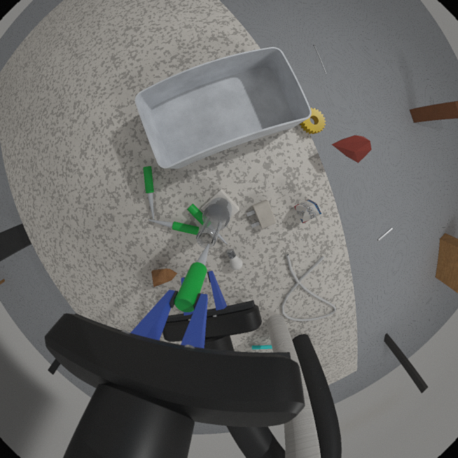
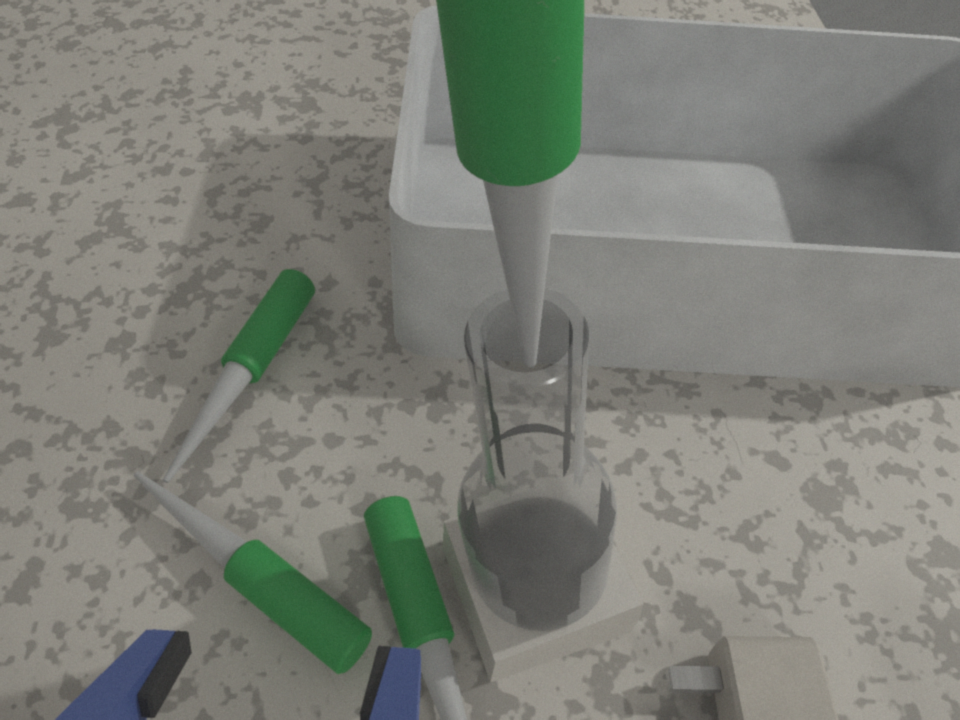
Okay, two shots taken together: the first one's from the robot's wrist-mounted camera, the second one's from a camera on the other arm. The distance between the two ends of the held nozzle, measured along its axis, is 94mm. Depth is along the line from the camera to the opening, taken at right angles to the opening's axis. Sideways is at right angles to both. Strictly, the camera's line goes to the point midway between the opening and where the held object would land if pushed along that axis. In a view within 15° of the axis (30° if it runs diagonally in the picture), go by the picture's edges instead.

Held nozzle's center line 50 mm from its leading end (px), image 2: (517,130)
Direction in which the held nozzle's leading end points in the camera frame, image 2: [0.10, 0.56, 0.82]
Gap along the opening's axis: 0.0002 m
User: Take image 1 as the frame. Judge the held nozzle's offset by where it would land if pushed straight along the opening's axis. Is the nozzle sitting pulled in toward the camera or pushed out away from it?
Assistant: Pushed out away from the camera, 3.9 mm.
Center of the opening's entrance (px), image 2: (526,333)
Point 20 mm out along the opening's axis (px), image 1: (201,248)
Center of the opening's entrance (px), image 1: (205,239)
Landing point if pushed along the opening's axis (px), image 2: (530,362)
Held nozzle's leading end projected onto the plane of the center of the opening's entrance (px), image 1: (208,244)
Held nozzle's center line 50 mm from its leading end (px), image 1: (198,270)
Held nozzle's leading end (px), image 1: (208,244)
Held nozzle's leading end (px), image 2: (530,362)
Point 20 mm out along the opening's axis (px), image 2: (521,257)
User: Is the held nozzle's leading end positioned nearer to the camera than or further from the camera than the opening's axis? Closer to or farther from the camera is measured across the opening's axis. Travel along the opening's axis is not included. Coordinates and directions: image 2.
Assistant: Nearer
